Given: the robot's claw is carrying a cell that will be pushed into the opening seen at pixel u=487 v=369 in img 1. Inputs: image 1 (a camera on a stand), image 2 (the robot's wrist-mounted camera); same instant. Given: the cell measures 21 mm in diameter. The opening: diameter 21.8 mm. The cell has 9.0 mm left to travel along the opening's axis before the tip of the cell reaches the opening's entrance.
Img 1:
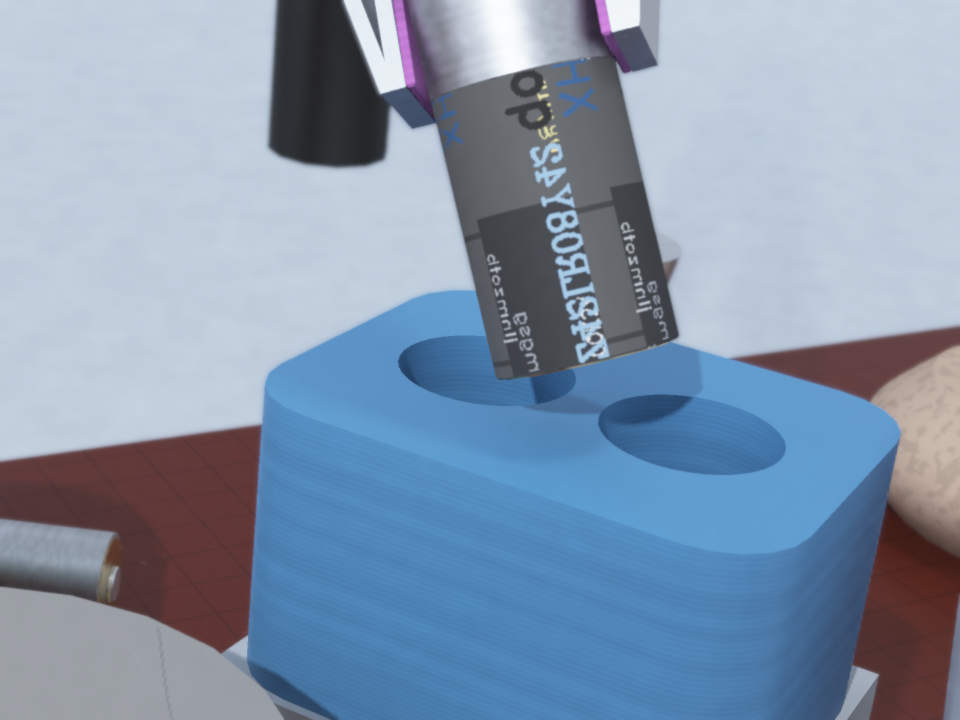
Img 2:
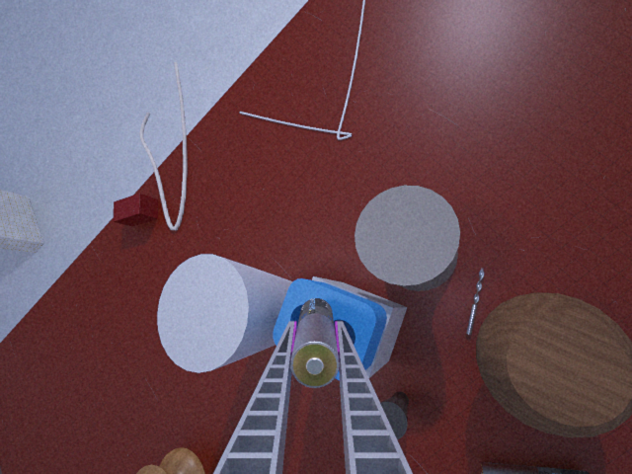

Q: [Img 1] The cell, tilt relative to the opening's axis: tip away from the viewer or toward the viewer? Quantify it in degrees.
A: 19° toward
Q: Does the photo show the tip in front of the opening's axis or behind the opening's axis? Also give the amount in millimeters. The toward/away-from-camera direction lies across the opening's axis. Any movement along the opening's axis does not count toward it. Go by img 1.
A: 15.5 mm in front
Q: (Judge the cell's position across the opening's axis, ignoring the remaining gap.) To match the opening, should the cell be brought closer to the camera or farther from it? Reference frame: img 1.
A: Farther
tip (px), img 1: (588,359)
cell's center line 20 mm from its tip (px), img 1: (547,184)
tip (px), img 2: (316,313)
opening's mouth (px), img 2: (339,336)
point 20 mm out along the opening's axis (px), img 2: (328,339)
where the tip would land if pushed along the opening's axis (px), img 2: (321,313)
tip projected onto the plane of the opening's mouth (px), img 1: (578,433)
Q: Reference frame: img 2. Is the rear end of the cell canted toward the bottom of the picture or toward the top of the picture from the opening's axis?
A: down
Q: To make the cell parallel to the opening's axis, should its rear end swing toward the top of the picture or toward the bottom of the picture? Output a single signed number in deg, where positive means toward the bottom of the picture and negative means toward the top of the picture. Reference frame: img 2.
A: -20
